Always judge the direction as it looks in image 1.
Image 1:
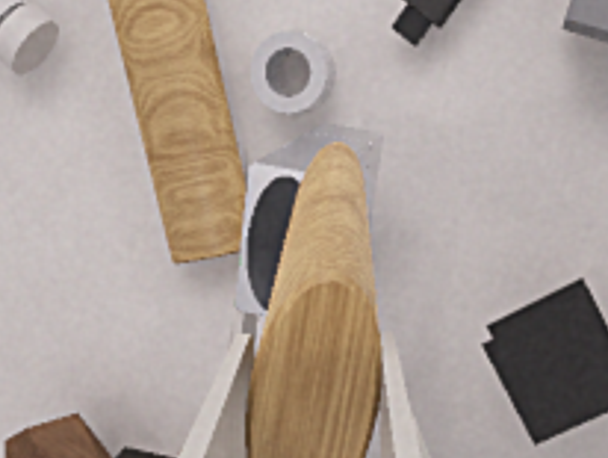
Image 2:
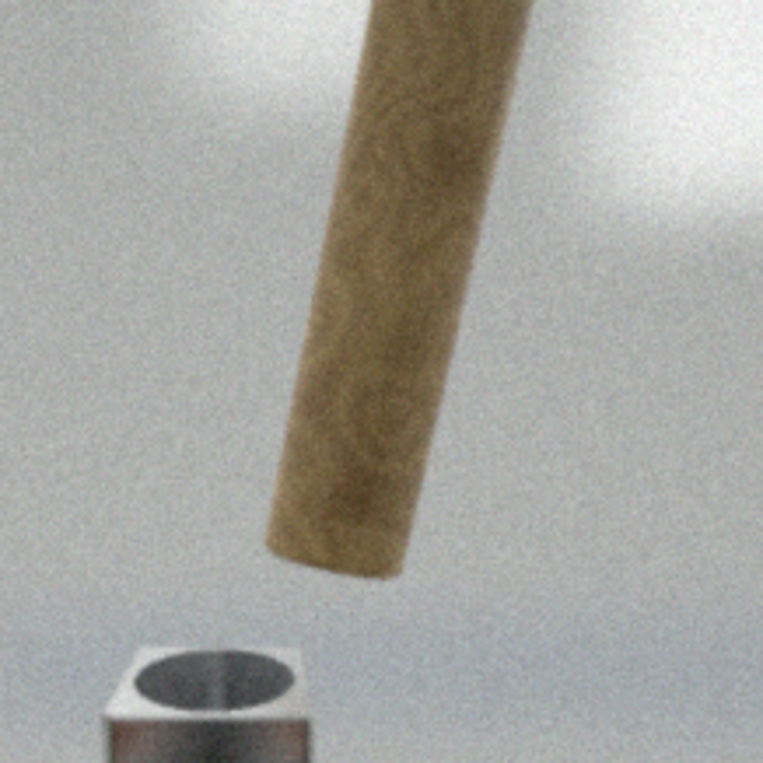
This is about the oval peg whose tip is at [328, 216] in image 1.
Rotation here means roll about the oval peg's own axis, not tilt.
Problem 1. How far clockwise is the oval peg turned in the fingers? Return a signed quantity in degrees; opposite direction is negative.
11
